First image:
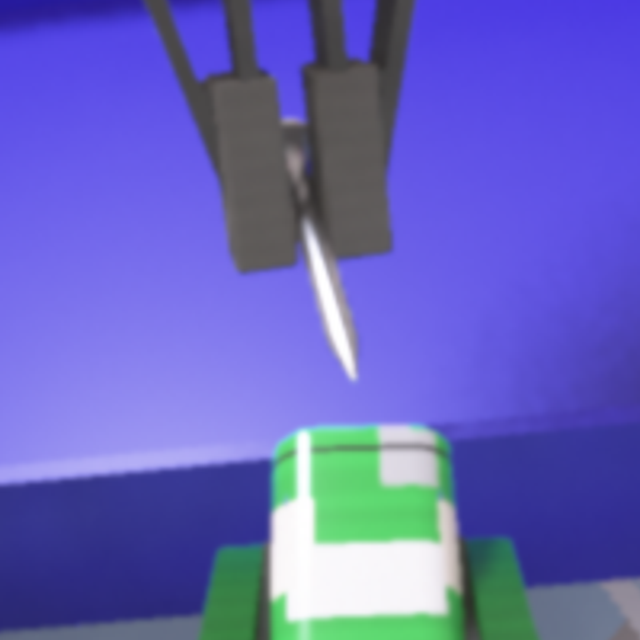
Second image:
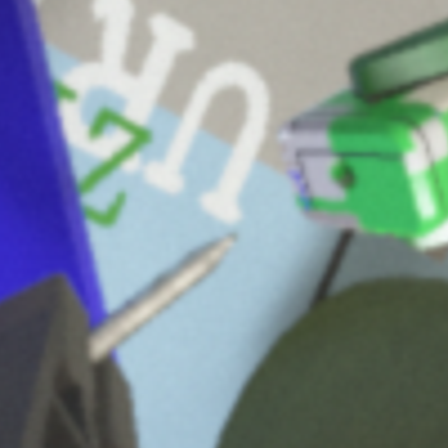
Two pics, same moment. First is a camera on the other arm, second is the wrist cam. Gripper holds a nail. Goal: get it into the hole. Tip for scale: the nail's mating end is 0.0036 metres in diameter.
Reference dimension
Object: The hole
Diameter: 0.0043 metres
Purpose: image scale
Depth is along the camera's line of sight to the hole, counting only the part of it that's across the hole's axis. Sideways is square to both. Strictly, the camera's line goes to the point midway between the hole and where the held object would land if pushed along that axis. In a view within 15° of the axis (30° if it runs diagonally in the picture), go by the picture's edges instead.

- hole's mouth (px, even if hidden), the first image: (372, 487)
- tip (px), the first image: (354, 380)
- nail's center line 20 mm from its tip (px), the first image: (317, 252)
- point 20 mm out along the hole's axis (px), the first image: (366, 313)
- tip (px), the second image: (237, 232)
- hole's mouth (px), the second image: (342, 173)
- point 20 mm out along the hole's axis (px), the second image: (229, 244)
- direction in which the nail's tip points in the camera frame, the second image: [0.78, -0.55, 0.29]
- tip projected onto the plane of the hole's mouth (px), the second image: (319, 182)
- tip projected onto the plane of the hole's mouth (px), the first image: (358, 510)
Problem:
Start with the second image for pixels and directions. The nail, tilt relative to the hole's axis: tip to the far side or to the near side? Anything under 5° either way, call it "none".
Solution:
near side
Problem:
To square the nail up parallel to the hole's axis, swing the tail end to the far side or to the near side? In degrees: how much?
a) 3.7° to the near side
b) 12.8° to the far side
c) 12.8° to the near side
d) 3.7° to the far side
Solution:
c
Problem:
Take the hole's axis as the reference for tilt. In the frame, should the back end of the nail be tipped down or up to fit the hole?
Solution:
up
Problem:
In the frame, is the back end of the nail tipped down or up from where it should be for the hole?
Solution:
down
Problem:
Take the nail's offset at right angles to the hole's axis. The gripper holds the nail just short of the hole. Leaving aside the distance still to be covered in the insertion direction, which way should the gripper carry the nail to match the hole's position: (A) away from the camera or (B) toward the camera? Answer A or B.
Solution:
B
